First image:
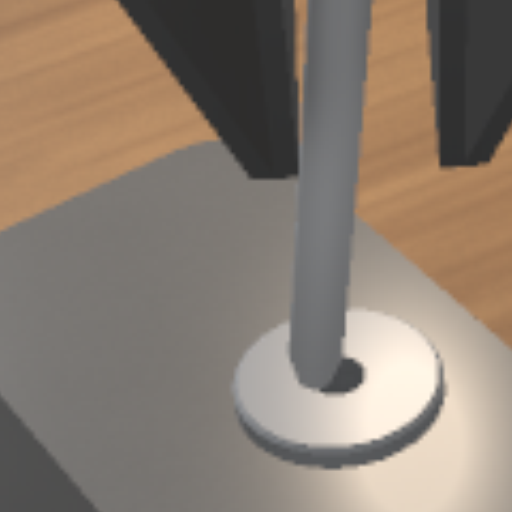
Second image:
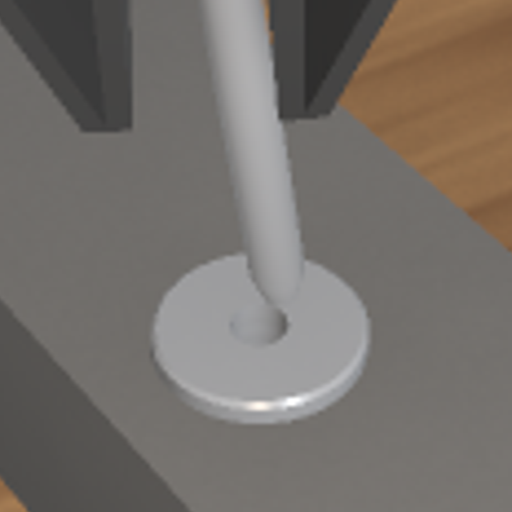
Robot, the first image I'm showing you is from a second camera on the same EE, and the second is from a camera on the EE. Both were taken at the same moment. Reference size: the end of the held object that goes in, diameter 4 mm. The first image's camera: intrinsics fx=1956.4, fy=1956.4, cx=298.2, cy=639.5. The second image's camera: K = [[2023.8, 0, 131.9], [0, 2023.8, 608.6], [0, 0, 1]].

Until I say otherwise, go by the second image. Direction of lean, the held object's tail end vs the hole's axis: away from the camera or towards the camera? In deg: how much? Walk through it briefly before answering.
If it were straight, the held object would be seen about 46° from end-on
It's seen about 47° from end-on
Its tail end leans 47 - 46 = 1° away from the camera, so its tip points towards the camera
Final answer: 1° away
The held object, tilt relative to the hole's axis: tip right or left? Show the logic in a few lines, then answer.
Tip at (281, 294)
20 mm back along its center line: (242, 71)
If it were straight, that would be at (283, 70)
The difference has a component of 41.3 px left
At about 15.47 px/mm, that's 41.3 / 15.47 = 2.7 mm
Its tail end leans asin(2.7 / 20) = 8° that way, so its tip points right
Final answer: right
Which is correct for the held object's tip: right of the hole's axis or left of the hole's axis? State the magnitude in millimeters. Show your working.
Tip at (281, 294), hole at (259, 325)
Gap along the axis ≈ 1.4 mm
Pushed straight in, it lands at (281, 308)
Its miss has a component of 21.9 px right
Scale that way ≈ 13.75 px/mm
Offset = 21.9 / 13.75 = 1.6 mm
Final answer: 1.6 mm right
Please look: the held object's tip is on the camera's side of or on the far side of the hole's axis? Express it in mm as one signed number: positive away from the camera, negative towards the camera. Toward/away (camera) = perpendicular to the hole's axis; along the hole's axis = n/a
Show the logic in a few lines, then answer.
The second image: tip at (281, 294), hole at (259, 325)
The first image: tip at (314, 377), hole at (337, 375)
Let g be the gap along the axis, d the offset away from the second image's camera, and s the offset to the right in the second image
s ≈ 1.6 mm
In the second image it looks 2.2 mm out along the axis: 0.7 g + 0.71 d - 0.01 s = 2.2
In the first image it looks 0.0 mm out along the axis: 0.74 g - 0.67 d + 0.07 s = 0.0
Solving: g = 1.4 mm, d = 1.7 mm
Final answer: 1.7
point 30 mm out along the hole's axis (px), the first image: (302, 24)
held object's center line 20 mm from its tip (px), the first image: (329, 157)
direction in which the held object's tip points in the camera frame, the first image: [-0.04, 0.63, 0.78]
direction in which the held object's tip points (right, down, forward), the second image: [0.18, 0.60, 0.78]
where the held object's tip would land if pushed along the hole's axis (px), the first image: (315, 391)
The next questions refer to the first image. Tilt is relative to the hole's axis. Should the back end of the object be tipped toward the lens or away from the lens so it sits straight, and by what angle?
Away from the lens, 2°
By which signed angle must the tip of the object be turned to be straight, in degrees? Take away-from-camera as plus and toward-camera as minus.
-2°
